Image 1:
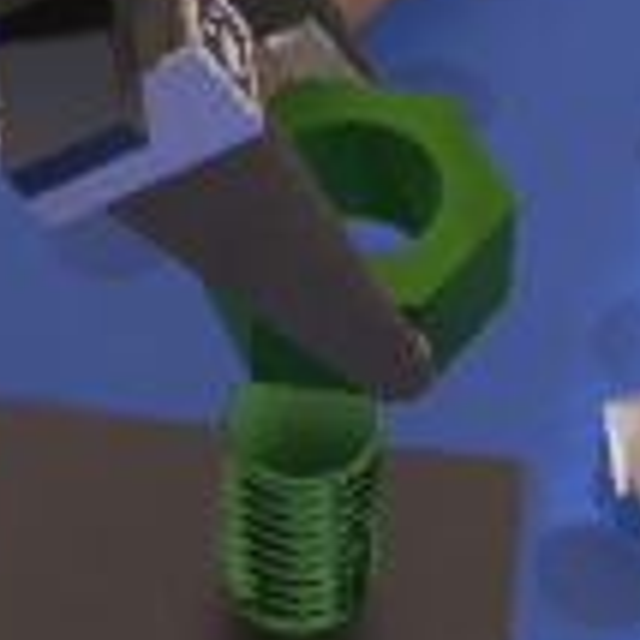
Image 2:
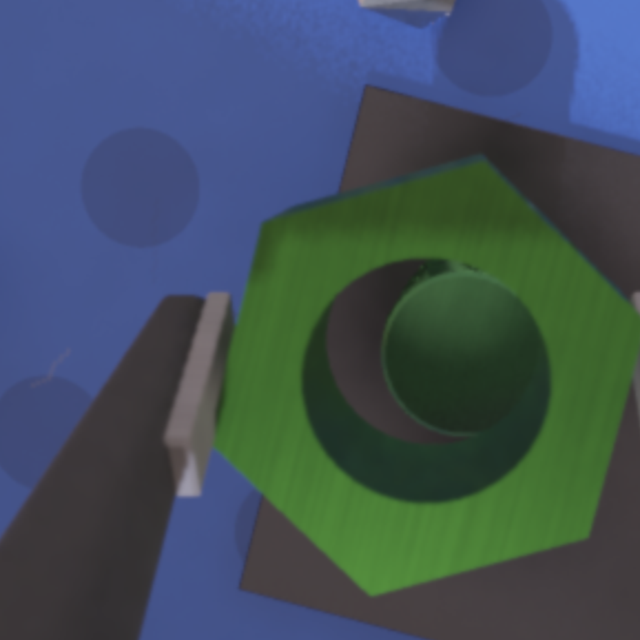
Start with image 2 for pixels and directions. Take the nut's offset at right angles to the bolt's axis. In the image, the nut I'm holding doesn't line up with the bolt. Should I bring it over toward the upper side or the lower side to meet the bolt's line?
lower
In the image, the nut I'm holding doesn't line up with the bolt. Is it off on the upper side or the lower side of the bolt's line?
upper
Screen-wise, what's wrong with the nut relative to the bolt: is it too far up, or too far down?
It's too far up on the screen.
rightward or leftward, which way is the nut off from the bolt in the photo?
leftward
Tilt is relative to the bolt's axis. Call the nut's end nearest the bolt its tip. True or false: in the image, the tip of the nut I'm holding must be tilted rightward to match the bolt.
True
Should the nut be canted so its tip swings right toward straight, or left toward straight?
Right
